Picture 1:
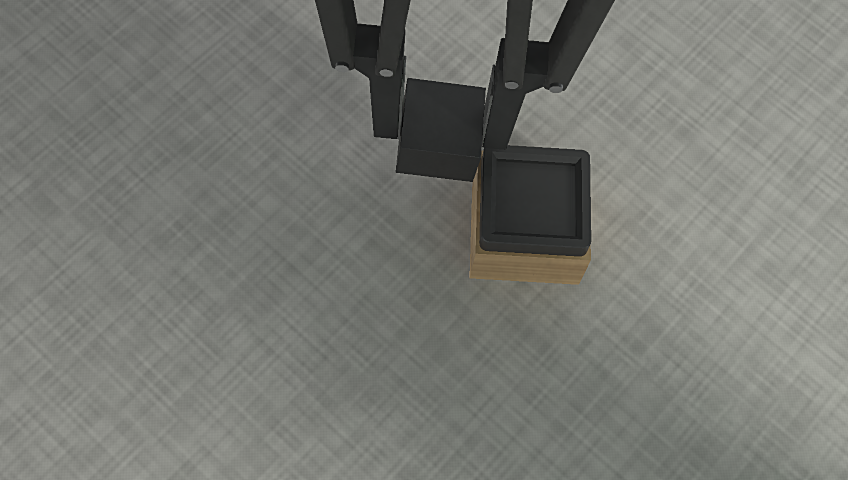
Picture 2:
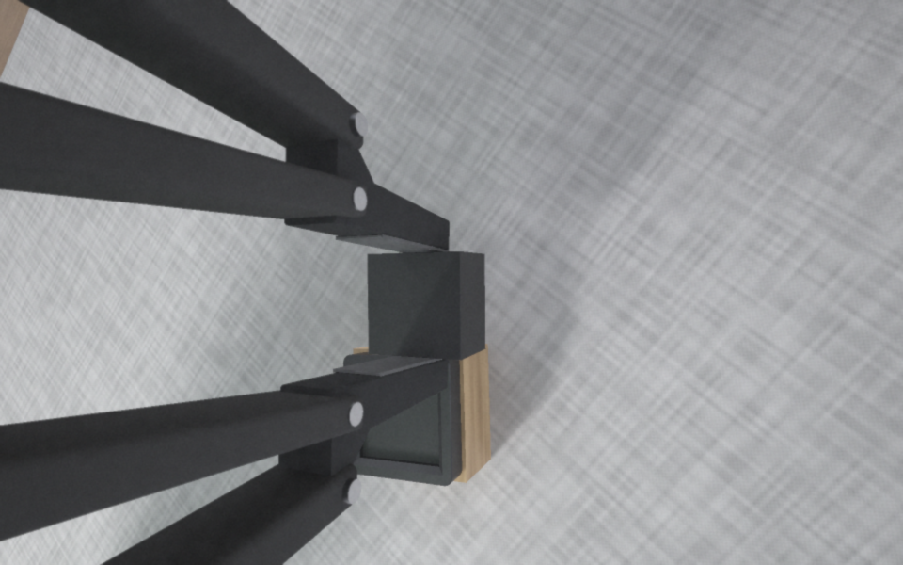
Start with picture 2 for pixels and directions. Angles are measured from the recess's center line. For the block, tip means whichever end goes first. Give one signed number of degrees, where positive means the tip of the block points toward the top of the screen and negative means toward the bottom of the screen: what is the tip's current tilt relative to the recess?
3.2
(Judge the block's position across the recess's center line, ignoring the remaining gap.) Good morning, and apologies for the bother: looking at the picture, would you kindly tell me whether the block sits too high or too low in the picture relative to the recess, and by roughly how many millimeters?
Too high, by 33.8 mm
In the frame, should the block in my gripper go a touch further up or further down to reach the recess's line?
down
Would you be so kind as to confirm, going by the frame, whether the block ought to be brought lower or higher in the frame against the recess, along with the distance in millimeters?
Lower, 33.8 mm
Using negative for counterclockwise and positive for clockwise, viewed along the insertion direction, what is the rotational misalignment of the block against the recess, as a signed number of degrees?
+2.3°
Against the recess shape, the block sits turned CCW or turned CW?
CW
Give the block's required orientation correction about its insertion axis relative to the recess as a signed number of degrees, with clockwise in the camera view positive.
-2.3°
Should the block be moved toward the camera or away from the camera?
away from the camera
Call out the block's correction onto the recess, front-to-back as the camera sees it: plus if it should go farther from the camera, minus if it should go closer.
+28.0 mm
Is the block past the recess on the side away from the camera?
No
